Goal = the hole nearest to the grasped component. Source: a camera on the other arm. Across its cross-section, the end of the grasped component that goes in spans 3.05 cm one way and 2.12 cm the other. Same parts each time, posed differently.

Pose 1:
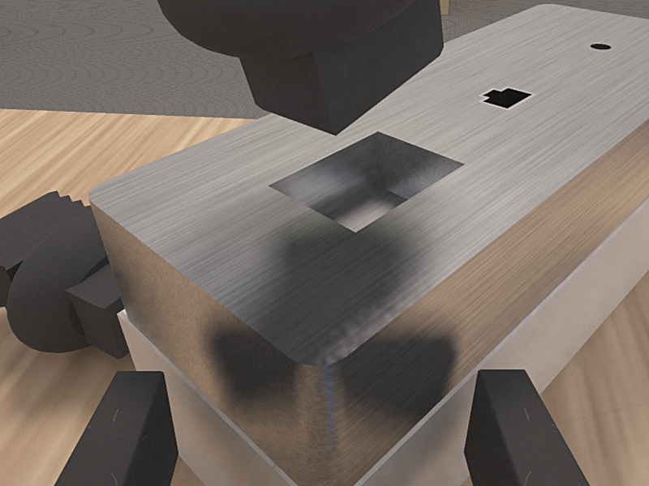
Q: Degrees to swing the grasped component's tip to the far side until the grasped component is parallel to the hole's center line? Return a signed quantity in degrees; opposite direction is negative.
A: -8
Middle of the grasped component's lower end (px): [350, 82]
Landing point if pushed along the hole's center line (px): [351, 166]

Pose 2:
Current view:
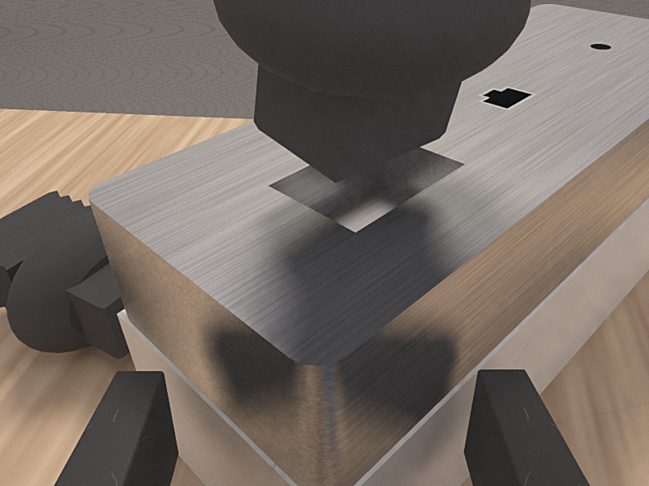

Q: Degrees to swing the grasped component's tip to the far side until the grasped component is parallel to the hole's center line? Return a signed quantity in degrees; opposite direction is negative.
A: -3
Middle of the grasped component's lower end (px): [351, 134]
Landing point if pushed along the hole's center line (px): [352, 183]

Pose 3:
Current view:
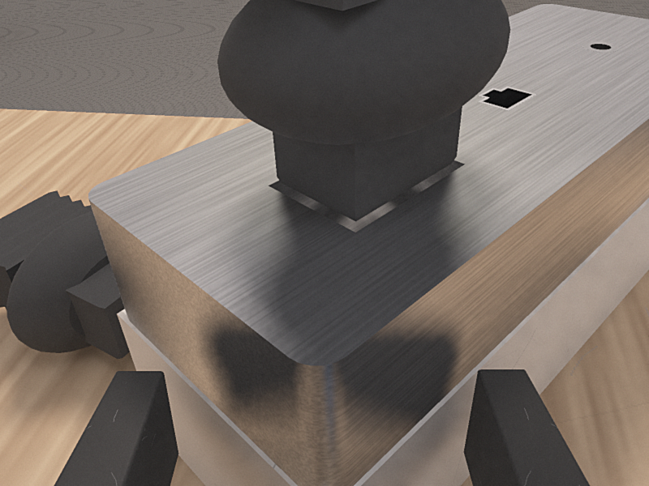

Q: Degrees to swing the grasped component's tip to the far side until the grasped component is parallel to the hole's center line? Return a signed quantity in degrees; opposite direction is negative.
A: 0
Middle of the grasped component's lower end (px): [368, 173]
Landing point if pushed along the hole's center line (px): [368, 174]
